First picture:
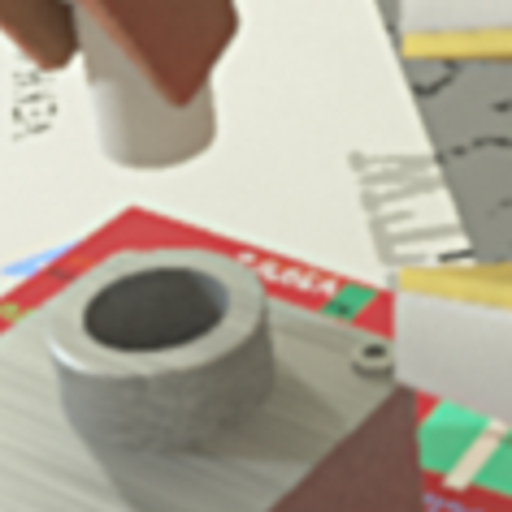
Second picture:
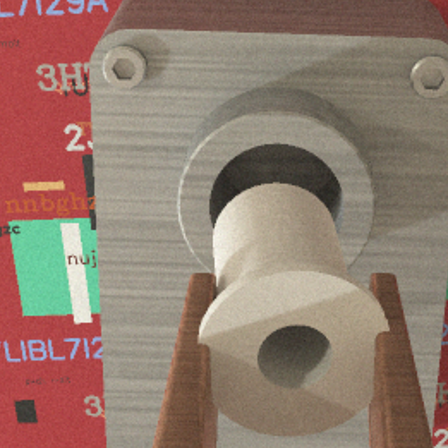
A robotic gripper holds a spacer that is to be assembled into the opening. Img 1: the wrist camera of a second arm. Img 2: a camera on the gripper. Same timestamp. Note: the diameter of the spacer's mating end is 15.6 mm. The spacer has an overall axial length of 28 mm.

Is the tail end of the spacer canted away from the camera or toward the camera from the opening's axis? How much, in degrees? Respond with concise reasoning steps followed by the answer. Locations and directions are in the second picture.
If it were straight, the spacer would be seen about 23° from end-on
It's seen about 27° from end-on
Its tail end leans 27 - 23 = 4° away from the camera, so its tip points toward the camera
Answer: 4° away

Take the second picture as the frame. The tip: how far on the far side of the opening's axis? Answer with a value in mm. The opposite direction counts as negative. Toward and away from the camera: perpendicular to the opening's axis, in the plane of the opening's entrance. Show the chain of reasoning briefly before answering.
The second picture: tip at (274, 239), opening at (276, 208)
The first picture: tip at (157, 133), opening at (156, 308)
Let g be the gap along the axis, d the offset away from the second picture's camera, and s the offset to the right in the second picture
s ≈ -0.2 mm
In the second picture it looks 3.9 mm out along the axis: 0.36 g + 0.93 d = 3.9
In the first picture it looks 22.2 mm out along the axis: 0.82 g - 0.39 d - 0.42 s = 22.2
Solving: g = 24.5 mm, d = -5.3 mm
Answer: -5.3
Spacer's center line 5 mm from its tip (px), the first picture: (152, 101)
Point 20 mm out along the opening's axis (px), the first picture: (135, 181)
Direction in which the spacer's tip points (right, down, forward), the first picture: [0.01, 0.81, 0.59]
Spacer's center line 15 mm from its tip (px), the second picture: (284, 298)
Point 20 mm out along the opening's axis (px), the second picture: (275, 263)
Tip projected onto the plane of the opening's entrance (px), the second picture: (276, 174)
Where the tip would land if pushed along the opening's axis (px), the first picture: (181, 288)
